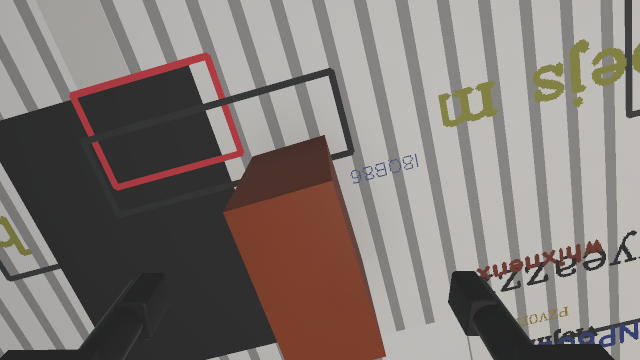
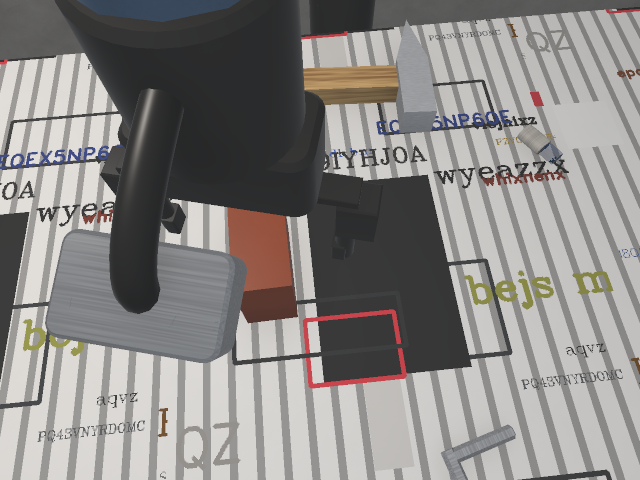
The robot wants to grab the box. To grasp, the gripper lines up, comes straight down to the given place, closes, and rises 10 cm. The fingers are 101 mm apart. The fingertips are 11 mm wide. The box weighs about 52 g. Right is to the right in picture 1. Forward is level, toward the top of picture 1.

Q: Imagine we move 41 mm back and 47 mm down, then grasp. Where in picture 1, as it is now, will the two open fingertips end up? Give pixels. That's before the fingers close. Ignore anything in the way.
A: (209, 304) and (409, 303)

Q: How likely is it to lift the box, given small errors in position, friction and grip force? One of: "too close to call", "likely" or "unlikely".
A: too close to call

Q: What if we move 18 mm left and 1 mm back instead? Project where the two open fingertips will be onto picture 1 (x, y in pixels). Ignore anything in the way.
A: (116, 293) and (399, 291)

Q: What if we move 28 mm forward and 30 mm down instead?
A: (184, 186) and (431, 186)
